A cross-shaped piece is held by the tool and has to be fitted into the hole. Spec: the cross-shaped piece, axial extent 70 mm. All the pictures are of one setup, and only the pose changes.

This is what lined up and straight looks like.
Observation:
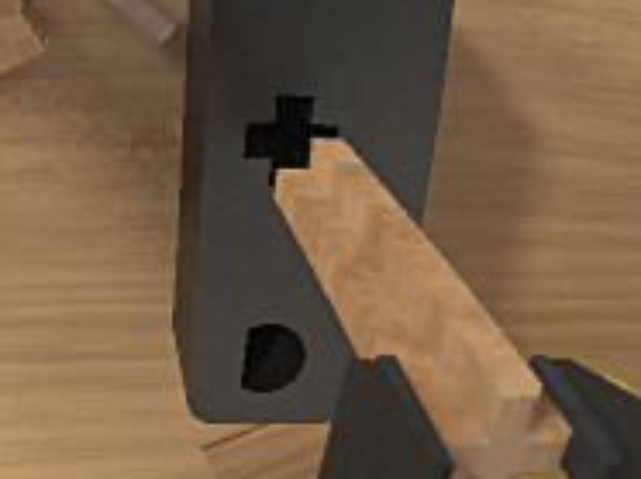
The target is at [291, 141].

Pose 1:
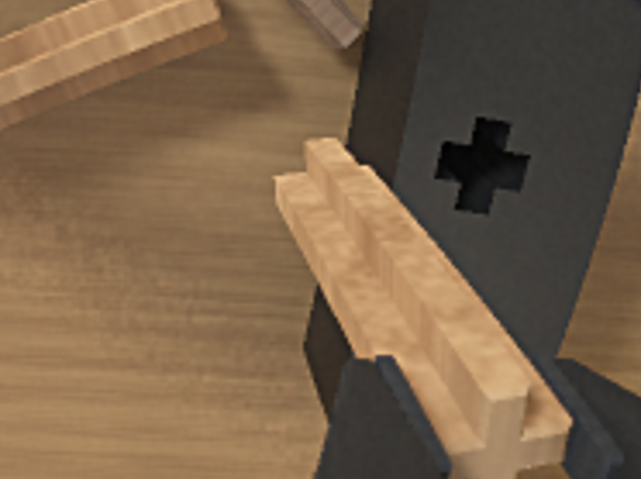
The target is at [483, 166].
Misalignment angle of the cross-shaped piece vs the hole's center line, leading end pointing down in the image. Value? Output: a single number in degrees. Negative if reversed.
0
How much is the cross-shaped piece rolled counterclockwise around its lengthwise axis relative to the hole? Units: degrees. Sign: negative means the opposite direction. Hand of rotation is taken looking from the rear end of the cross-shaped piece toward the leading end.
14
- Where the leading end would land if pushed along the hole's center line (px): [311, 167]
